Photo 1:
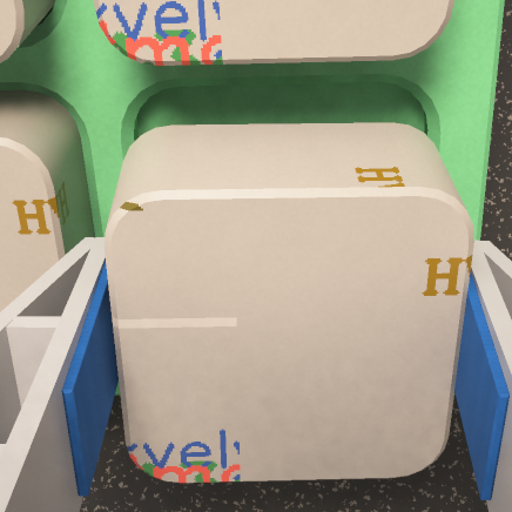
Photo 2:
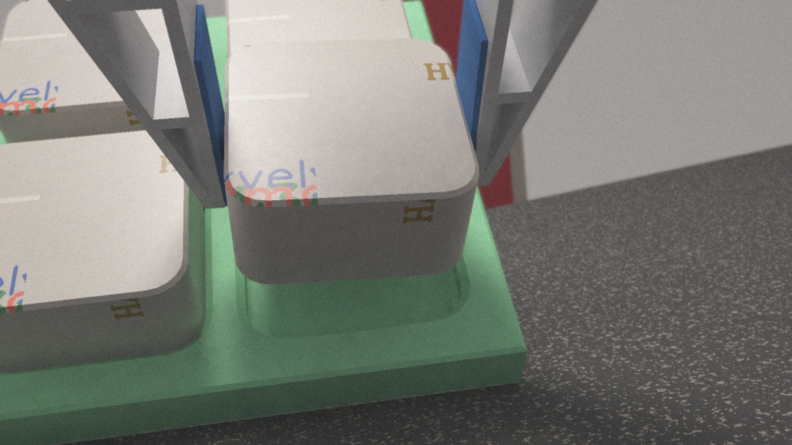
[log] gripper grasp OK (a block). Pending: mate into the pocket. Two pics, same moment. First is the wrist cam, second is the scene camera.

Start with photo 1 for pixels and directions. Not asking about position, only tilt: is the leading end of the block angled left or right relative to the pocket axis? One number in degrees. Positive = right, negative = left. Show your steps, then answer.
Leading end at (281,267)
20 mm back along its center line: (287,328)
If it were straight, that would be at (280,328)
The difference has a component of 6.9 px right
At about 6.52 px/mm, that's 6.9 / 6.52 = 1.1 mm
Its rear end leans asin(1.1 / 20) = 3° that way, so its leading end points left
Answer: -3
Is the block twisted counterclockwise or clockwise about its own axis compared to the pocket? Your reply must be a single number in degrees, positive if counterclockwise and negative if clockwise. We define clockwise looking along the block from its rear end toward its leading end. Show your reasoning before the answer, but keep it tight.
Across its leading end, its midline runs from (136,269) to (424,264)
Matched to the pocket, that would run from (137,273) to (425,260)
So it's rolled about 2° clockwise
Answer: -2
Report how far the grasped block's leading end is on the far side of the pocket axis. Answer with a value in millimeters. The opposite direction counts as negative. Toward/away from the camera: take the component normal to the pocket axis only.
0.0
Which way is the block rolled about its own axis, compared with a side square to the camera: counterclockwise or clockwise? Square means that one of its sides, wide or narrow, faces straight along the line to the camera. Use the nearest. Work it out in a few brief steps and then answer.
Across its leading end, its midline runs from (136,269) to (424,264)
Square to the camera, that would run from (138,280) to (425,253)
So it's rolled about 5° clockwise
Answer: clockwise
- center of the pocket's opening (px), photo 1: (282,226)
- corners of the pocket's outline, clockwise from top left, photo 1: (126,91), (432,84), (415,342), (156,347)
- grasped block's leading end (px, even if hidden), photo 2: (344,196)
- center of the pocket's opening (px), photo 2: (346,238)
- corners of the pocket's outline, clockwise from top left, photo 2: (238,175), (429,155), (469,310), (246,337)
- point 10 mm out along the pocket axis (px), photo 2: (344,211)
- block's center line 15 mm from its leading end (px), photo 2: (345,150)
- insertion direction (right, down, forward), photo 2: [-0.01, 0.65, 0.76]
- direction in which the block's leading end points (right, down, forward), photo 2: [-0.06, 0.65, 0.76]
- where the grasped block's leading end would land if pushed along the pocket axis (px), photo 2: (346,238)
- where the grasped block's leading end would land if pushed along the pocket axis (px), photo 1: (282,226)
